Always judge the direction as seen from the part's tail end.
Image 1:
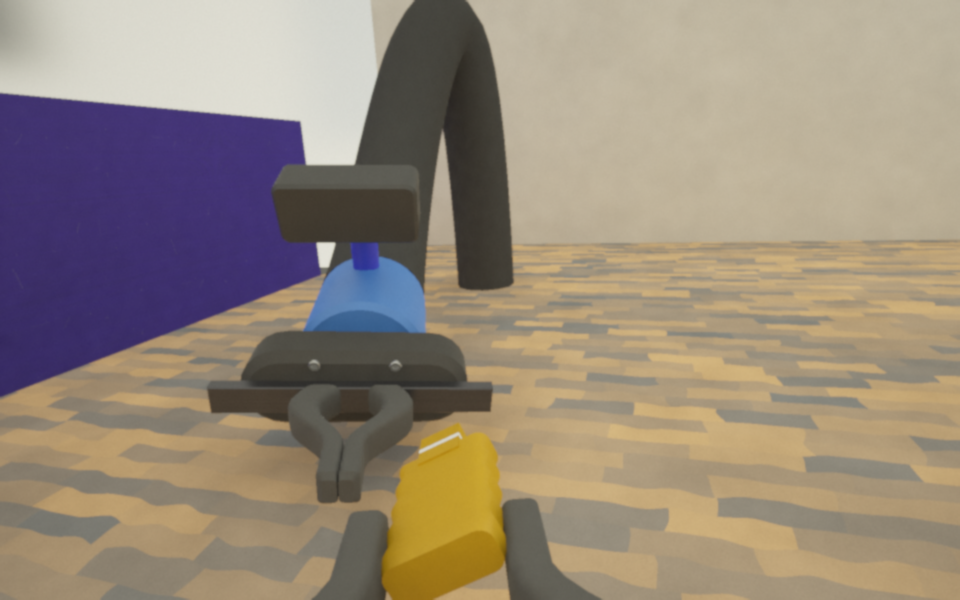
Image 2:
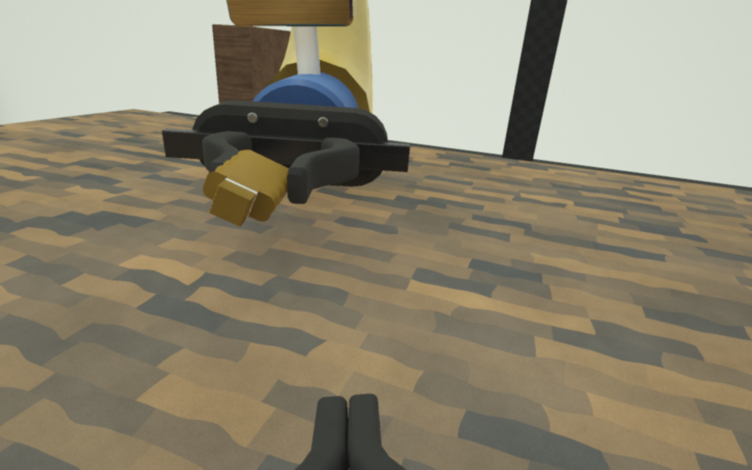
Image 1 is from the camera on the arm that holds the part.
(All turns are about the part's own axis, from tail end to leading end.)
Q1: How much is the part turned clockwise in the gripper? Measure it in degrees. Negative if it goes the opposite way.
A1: -23

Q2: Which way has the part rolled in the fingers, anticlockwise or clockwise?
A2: anticlockwise
